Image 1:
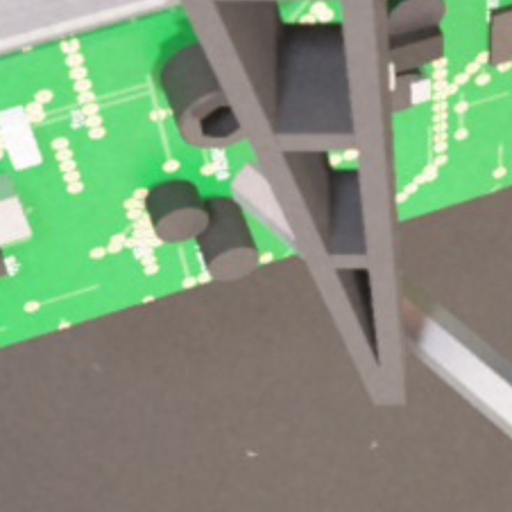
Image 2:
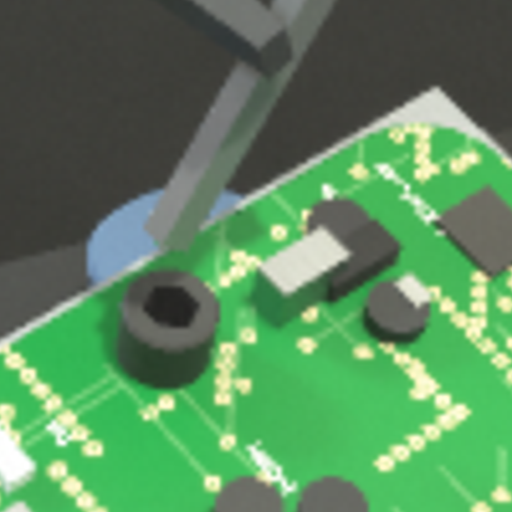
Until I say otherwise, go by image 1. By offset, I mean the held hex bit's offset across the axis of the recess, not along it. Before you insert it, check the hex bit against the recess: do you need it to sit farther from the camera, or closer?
Farther
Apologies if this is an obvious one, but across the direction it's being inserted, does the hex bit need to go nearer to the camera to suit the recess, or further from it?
further
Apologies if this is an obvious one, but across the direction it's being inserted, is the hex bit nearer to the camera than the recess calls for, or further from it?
nearer
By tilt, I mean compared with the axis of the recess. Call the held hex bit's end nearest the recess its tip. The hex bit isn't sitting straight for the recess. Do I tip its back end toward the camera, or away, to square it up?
Toward
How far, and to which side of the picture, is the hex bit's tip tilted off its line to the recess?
25° to the left
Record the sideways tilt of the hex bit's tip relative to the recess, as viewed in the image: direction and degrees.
Left, 25°
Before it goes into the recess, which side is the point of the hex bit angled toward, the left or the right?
It's angled toward the left.
